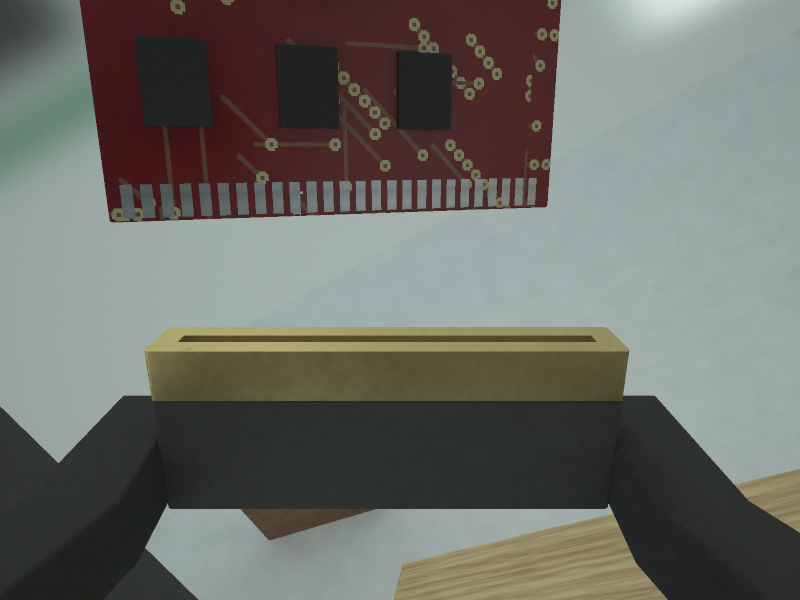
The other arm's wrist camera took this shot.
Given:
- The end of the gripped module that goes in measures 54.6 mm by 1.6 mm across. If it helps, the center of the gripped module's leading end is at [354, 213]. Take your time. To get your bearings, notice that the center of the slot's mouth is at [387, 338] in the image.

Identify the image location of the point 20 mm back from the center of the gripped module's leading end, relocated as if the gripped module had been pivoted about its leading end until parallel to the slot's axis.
[349, 36]
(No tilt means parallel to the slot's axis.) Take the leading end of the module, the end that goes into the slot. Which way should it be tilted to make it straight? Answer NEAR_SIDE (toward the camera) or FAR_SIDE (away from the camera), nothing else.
FAR_SIDE
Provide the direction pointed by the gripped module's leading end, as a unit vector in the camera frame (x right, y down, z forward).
[0.00, 0.96, 0.26]
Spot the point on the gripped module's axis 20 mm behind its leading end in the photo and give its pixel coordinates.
[350, 38]
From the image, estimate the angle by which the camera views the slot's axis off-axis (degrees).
68°
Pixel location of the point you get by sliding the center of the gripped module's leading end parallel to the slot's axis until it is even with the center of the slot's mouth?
[357, 338]
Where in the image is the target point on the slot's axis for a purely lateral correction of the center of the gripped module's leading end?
[386, 213]
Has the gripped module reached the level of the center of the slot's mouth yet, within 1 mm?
No
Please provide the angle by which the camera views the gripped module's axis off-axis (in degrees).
84°
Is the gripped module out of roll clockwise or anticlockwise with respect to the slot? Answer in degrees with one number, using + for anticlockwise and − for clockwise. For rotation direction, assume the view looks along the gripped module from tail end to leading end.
19
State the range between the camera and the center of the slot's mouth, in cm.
7.5 cm
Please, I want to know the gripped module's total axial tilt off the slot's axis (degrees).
3°
